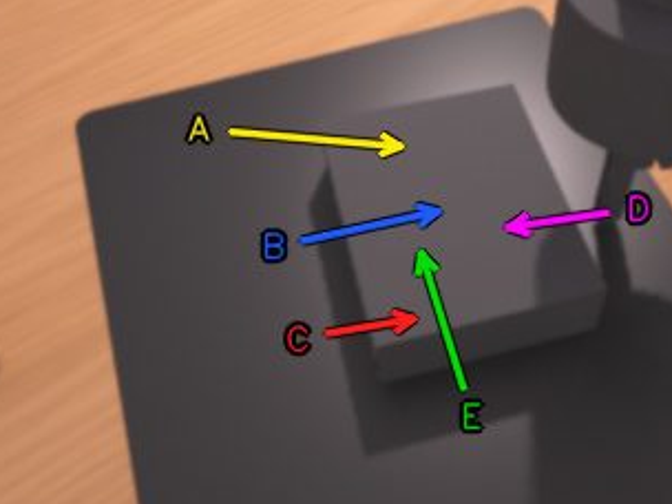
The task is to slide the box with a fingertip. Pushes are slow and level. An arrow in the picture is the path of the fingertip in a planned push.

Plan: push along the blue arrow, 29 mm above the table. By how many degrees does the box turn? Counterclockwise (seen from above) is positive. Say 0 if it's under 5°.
0
